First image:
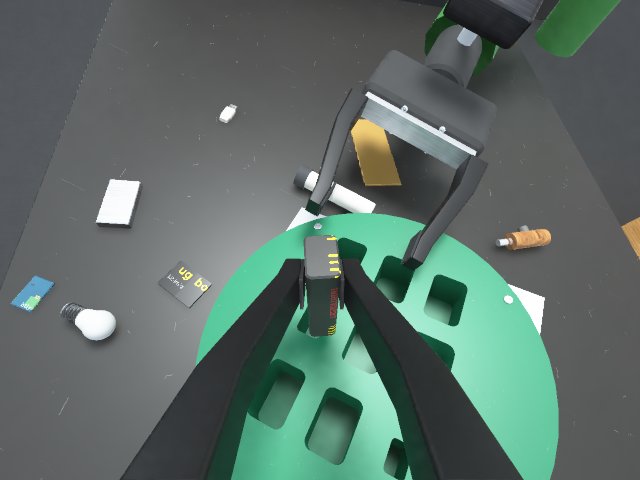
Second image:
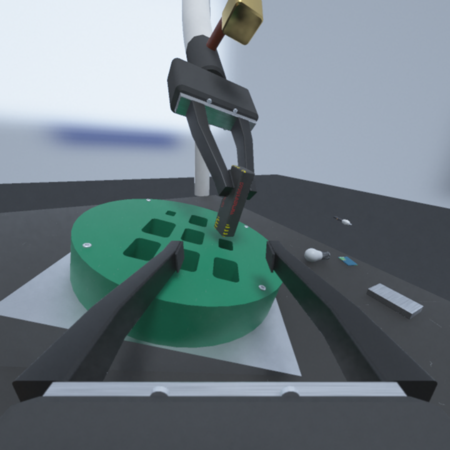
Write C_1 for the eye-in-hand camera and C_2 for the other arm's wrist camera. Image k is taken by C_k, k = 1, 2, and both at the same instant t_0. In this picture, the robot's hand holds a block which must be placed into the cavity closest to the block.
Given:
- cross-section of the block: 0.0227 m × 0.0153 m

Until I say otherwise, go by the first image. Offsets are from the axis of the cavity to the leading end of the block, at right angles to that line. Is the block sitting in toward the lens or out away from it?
in
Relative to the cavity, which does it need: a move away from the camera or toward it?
away
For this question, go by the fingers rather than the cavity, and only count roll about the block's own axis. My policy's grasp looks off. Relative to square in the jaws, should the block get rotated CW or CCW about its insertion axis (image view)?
CW
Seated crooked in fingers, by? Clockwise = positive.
-4°
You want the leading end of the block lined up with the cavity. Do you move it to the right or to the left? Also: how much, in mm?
3.8 mm left
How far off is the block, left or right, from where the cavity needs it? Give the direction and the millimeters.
3.8 mm right
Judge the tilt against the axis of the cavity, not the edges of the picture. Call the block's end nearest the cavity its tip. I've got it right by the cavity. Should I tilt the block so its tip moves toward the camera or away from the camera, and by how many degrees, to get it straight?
Tip away from the camera, 2°
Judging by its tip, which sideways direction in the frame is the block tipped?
Left
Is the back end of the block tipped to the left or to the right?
right
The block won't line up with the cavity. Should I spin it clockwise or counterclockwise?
Spin it 30° clockwise.
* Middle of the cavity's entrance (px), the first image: (315, 318)
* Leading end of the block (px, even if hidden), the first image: (321, 318)
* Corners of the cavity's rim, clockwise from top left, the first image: (312, 297), (334, 307), (318, 340), (295, 329)
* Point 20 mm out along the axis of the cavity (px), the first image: (313, 305)
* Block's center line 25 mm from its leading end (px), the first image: (321, 299)
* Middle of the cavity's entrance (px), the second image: (225, 244)
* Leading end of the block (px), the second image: (223, 231)
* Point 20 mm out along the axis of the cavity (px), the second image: (231, 227)
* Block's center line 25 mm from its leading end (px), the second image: (230, 210)
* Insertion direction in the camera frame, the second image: [-0.28, 0.90, 0.34]
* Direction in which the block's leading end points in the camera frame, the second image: [-0.27, 0.88, 0.39]
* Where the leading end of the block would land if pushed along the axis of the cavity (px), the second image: (220, 242)
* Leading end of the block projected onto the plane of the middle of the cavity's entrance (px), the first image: (321, 325)
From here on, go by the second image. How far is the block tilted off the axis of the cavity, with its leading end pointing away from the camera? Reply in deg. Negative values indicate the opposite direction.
3
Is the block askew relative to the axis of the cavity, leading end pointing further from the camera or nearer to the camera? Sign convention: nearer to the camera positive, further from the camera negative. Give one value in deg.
-3
